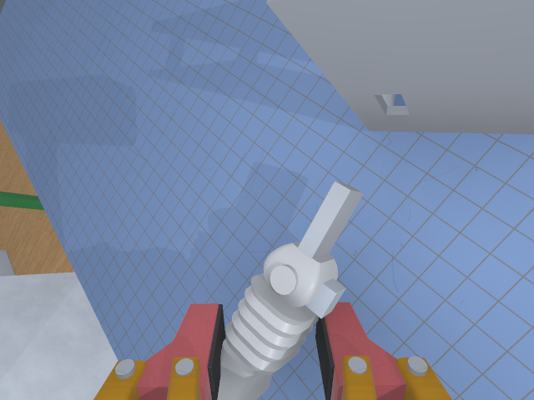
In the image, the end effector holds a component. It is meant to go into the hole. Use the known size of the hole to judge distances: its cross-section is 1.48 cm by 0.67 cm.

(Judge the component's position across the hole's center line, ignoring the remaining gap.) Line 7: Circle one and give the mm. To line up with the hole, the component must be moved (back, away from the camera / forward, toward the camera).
Forward, toward the camera, 3.3 mm

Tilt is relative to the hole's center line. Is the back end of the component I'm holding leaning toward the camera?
No.

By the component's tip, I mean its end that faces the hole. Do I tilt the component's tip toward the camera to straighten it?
No.

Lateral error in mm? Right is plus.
-7.6 mm

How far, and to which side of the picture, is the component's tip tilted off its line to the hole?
20° to the right
